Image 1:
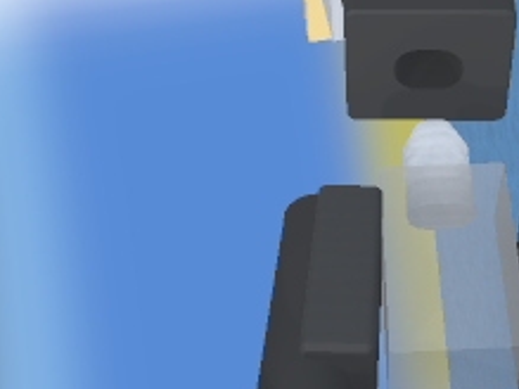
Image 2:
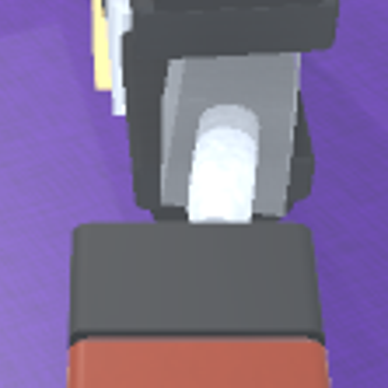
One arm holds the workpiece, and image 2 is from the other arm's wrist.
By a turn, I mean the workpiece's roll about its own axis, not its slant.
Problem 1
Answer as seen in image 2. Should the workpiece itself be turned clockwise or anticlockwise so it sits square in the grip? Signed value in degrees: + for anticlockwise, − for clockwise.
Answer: 0
